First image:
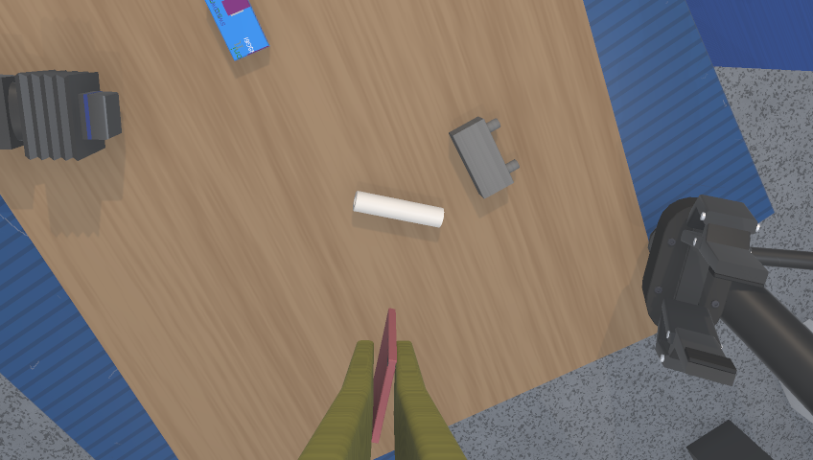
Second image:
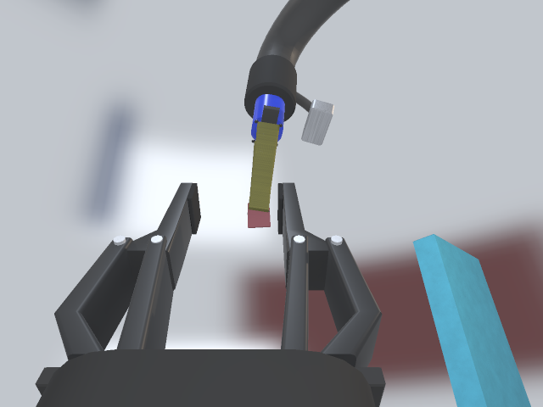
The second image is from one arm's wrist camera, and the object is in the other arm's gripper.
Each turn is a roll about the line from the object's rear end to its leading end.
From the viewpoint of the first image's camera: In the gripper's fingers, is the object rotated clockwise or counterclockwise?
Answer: clockwise
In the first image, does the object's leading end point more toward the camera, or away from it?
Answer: away
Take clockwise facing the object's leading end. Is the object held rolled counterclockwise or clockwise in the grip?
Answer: counterclockwise
